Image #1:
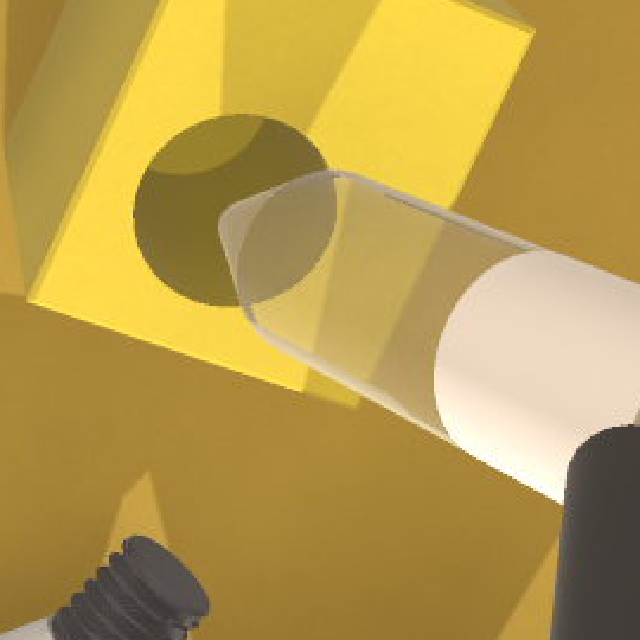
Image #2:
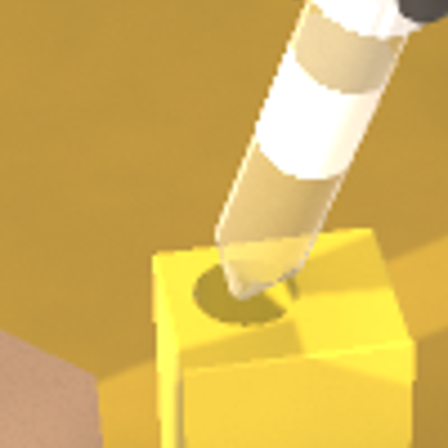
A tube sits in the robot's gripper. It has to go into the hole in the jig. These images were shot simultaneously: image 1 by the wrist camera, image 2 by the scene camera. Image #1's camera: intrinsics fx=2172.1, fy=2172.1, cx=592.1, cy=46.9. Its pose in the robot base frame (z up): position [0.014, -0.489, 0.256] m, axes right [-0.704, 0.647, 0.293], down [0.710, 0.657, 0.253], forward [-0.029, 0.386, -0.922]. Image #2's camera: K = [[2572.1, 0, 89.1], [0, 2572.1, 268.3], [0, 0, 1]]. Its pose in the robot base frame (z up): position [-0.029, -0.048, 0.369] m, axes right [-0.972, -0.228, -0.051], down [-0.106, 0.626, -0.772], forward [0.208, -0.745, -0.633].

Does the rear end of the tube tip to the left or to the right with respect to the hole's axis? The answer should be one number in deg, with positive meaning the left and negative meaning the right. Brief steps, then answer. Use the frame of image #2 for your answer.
Tip at [241, 290]
50 mm back along its center line: [309, 131]
If it were straight, that would be at [237, 75]
The difference has a component of 70.0 px to the right
At about 5.66 px/mm, that's 70.0 / 5.66 = 12.4 mm
Its rear end leans asin(12.4 / 50) = 14° that way, so its tip points to the left
Answer: -14

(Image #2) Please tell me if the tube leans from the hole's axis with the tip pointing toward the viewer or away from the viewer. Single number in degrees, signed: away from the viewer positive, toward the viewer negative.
+15

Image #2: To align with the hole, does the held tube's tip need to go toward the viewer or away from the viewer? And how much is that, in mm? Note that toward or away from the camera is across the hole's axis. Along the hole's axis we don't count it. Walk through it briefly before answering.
Image #2: tip at [241, 290], hole at [245, 291]
Image #1: tip at [238, 224], hole at [236, 211]
Let g be the gap along the axis, d the offset away from image #2's camera, and s the offset to the right in image #2
s ≈ -0.8 mm
In image #2 it looks 0.3 mm out along the axis: 0.77 g + 0.64 d = 0.3
In image #1 it looks 1.2 mm out along the axis: 0.35 g - 0.77 d - 0.53 s = 1.2
Solving: g = 0.9 mm, d = -0.6 mm
Answer: away, 0.6 mm

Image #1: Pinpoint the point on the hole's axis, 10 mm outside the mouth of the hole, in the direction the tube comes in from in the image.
[251, 245]

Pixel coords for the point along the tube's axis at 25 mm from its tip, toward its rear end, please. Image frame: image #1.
[373, 287]

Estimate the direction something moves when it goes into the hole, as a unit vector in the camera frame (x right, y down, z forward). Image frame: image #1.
[-0.29, -0.25, 0.92]

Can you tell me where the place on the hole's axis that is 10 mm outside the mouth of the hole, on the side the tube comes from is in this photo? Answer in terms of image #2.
[245, 251]

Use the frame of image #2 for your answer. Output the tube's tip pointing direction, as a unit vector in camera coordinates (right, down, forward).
[-0.19, 0.56, 0.80]

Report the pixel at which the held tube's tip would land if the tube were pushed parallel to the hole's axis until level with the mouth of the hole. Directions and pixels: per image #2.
[241, 293]

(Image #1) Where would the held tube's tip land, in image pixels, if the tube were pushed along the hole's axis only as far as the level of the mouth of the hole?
[237, 221]
